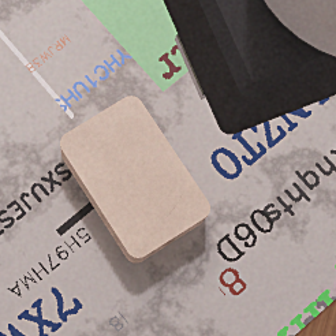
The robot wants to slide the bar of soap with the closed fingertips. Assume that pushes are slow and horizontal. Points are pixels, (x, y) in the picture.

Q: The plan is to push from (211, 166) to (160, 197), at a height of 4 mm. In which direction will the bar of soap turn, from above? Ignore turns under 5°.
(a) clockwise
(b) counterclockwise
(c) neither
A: a
